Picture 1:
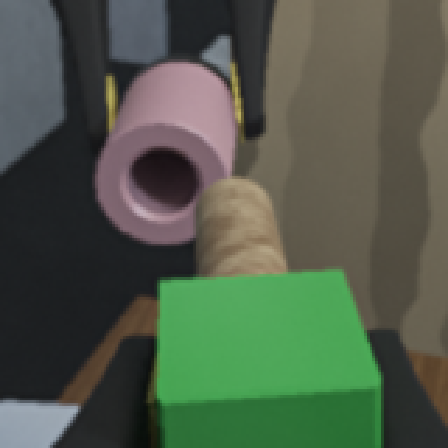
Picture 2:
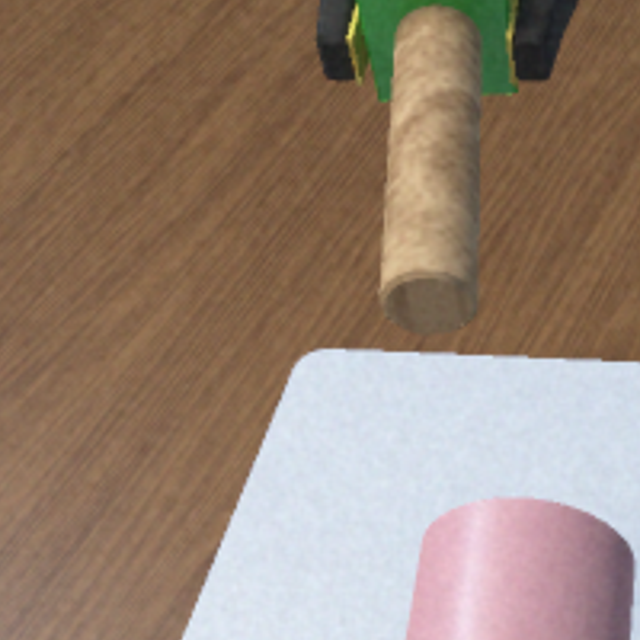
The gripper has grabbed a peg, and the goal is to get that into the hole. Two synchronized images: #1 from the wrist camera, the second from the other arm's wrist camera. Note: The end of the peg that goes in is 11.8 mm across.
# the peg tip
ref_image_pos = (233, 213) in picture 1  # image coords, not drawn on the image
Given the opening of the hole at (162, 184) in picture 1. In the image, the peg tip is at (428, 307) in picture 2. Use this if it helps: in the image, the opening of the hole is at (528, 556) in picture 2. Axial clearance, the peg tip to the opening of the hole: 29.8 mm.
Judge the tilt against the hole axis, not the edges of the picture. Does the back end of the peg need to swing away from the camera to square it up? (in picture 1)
Yes
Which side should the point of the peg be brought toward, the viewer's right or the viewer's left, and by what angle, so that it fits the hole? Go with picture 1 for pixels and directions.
The viewer's right, 5°
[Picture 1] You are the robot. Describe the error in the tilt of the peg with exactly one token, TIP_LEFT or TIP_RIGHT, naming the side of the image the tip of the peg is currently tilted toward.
TIP_LEFT
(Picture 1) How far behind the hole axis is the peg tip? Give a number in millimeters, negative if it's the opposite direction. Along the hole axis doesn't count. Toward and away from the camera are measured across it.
-10.4
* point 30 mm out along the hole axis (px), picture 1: (141, 260)
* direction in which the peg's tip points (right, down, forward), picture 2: [0.01, 0.88, -0.48]
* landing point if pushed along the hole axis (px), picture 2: (391, 514)
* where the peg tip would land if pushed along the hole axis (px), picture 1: (241, 143)
